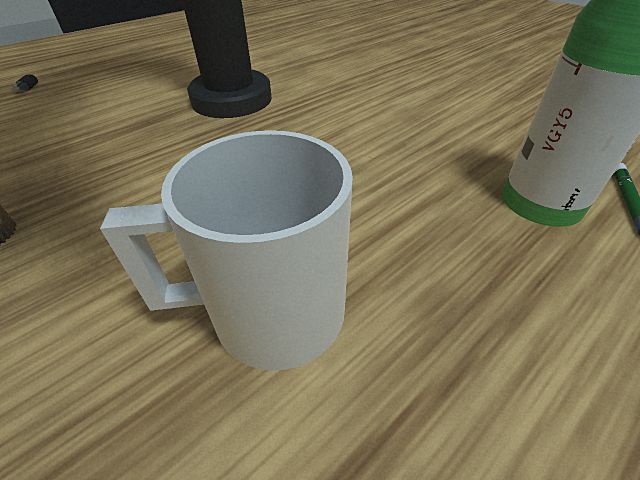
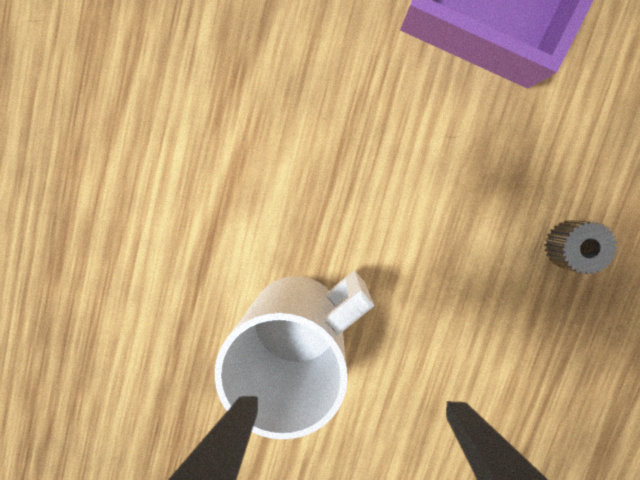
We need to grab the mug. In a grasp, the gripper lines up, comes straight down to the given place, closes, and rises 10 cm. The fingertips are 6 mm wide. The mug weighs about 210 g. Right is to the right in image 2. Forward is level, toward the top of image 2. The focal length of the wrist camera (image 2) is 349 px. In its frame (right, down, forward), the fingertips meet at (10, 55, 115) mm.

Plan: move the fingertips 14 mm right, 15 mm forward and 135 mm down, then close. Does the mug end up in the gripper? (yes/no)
no
